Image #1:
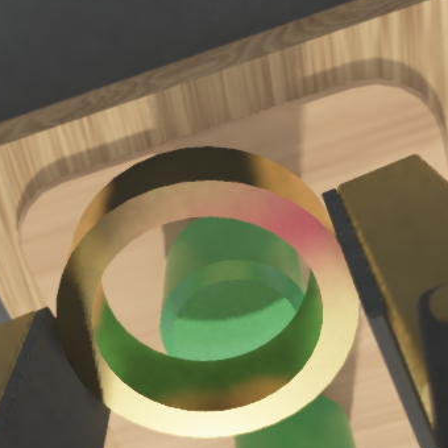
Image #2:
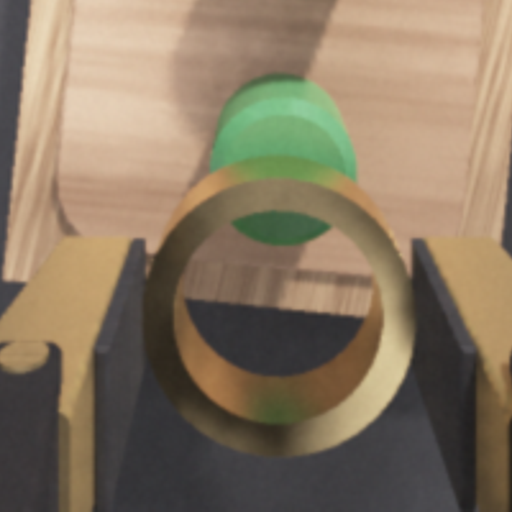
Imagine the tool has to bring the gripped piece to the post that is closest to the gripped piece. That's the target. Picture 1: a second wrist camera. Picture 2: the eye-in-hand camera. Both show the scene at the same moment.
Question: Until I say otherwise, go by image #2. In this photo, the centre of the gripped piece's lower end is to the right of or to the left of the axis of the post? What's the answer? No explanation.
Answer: Left

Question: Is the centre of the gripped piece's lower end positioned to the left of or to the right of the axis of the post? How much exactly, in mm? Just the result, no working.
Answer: 2.1 mm left

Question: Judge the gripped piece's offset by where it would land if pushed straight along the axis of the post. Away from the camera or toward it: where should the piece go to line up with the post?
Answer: Toward it

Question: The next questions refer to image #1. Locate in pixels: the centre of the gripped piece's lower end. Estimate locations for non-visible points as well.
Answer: [205, 275]

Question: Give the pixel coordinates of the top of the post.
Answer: [236, 335]

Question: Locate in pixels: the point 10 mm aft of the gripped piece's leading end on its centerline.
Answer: [207, 316]

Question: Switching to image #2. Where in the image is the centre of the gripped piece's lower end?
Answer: [277, 280]

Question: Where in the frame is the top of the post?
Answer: [283, 176]

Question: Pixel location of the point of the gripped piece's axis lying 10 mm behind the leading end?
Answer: [278, 312]

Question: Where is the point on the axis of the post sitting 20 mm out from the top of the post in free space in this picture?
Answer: [289, 229]

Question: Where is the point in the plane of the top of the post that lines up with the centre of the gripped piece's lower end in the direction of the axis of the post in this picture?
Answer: [276, 264]

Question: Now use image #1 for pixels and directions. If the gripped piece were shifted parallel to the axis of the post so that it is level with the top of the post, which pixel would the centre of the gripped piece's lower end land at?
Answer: [205, 258]

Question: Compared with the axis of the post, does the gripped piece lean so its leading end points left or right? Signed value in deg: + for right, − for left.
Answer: -1.4
